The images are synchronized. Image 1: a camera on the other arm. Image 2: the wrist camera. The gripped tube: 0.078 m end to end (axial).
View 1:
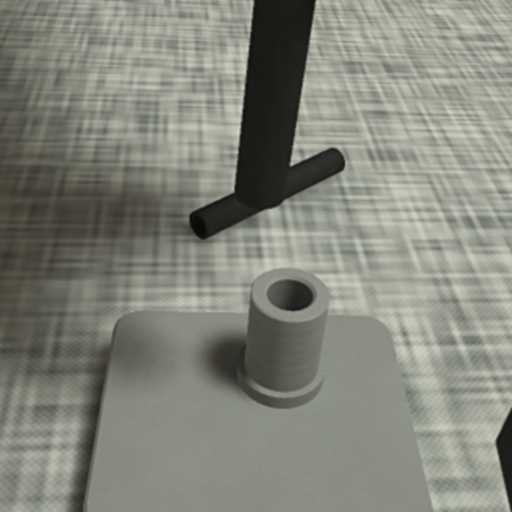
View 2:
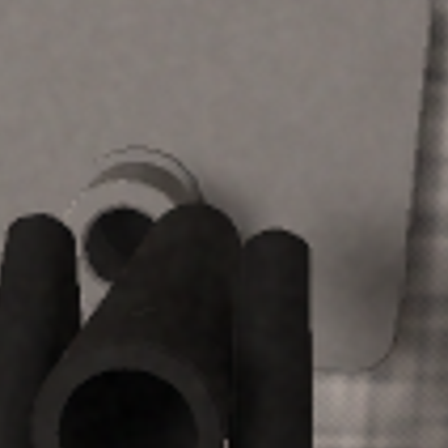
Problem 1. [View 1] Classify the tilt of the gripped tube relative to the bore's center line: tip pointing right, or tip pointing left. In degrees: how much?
Left, 2°

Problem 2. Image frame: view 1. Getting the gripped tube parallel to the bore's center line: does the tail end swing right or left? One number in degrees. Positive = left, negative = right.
2

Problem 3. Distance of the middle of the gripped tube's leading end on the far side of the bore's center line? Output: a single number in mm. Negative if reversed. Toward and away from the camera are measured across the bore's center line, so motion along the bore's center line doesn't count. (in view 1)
-9

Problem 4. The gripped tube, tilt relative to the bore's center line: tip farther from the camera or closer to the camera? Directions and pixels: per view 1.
Farther

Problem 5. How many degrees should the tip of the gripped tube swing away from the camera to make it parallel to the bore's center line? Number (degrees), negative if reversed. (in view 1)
-2
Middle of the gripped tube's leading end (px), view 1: (259, 193)
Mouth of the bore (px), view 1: (290, 292)
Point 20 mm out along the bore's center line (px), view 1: (297, 233)
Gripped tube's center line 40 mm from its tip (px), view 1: (281, 27)
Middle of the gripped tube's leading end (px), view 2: (194, 249)
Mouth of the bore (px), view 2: (124, 248)
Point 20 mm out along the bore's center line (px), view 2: (113, 274)
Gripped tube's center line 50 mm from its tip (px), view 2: (163, 336)
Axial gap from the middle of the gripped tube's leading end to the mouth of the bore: 37 mm
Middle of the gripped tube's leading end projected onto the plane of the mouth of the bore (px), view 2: (199, 206)
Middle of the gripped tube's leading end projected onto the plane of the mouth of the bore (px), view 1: (249, 312)

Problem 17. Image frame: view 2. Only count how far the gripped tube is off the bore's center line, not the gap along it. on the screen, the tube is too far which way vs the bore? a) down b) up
b

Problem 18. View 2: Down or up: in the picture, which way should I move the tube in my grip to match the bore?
down
